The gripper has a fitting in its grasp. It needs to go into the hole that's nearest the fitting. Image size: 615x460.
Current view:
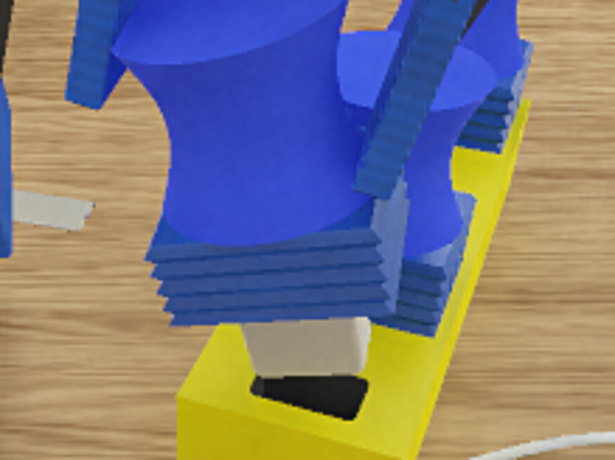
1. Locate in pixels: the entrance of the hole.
[309, 386]
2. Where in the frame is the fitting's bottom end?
[312, 353]
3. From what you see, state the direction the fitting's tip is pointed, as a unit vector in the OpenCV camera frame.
[0.30, 0.67, 0.68]
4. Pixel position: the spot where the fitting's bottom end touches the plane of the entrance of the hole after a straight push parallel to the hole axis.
[308, 386]
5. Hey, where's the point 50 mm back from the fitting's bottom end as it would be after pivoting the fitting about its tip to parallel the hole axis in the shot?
[336, 153]
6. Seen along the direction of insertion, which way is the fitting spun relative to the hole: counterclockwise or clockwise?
It's spun counterclockwise.
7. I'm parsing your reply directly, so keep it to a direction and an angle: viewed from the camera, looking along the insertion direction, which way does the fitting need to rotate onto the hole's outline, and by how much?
clockwise 9°
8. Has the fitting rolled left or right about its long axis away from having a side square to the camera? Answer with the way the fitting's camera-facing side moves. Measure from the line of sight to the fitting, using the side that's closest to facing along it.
Left
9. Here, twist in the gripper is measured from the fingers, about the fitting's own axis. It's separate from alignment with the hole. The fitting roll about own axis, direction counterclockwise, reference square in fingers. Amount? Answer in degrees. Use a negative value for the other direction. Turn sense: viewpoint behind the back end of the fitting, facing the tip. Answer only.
2
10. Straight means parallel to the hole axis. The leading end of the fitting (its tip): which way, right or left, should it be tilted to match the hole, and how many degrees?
Left, 15°
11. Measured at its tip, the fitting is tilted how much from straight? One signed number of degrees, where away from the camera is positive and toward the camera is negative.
+4°
